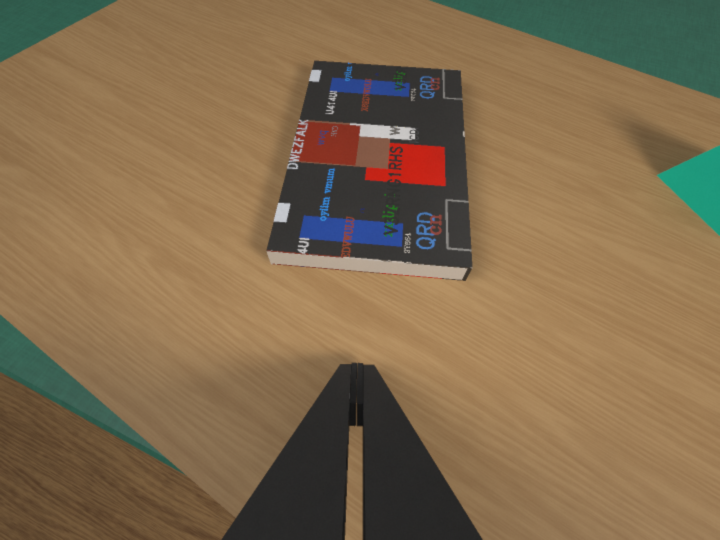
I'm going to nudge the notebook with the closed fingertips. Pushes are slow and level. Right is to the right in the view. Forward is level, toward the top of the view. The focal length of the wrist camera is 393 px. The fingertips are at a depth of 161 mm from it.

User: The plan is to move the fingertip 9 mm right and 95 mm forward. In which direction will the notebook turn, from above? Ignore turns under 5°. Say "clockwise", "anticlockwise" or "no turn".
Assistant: no turn

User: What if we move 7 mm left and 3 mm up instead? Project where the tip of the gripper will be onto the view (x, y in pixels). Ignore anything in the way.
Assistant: (339, 371)

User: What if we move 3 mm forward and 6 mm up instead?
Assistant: (357, 360)

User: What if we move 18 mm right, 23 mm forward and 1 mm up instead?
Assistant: (399, 319)
